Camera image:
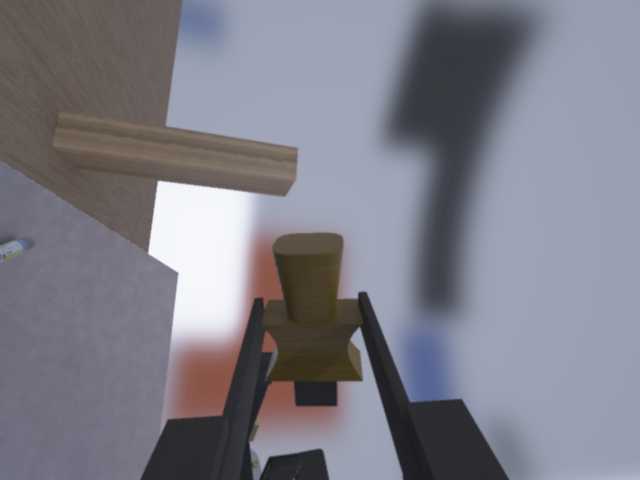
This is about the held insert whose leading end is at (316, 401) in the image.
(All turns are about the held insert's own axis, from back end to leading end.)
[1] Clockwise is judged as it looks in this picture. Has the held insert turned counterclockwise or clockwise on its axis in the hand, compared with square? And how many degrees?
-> 6° clockwise
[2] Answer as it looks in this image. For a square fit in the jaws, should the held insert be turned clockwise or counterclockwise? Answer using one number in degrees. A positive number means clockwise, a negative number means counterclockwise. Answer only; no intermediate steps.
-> -6
